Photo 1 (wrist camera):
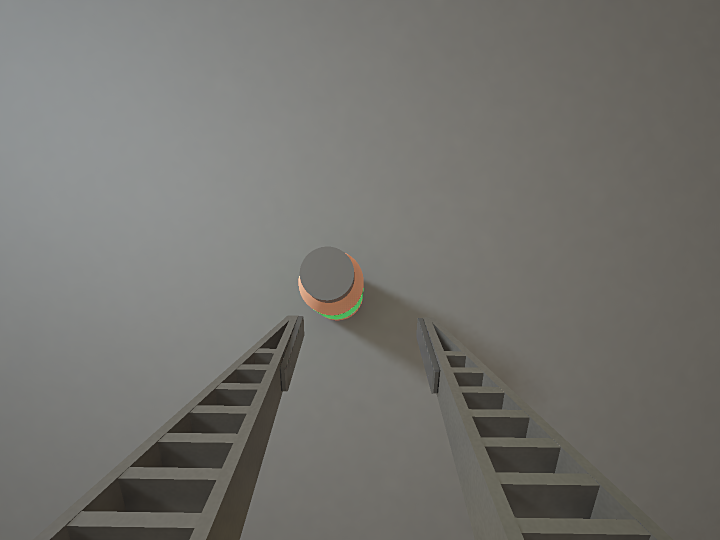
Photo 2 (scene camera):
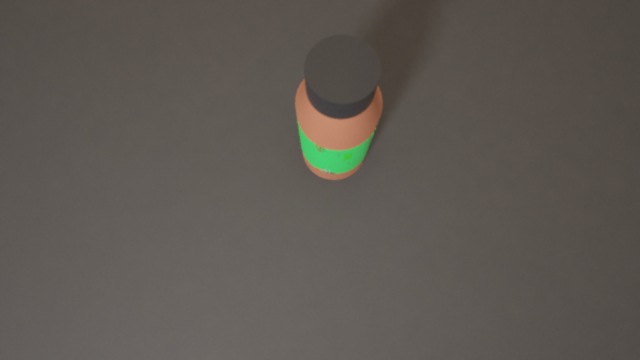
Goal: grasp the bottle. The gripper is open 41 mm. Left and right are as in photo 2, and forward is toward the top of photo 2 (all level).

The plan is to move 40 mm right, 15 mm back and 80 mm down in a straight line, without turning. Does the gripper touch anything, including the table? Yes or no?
No
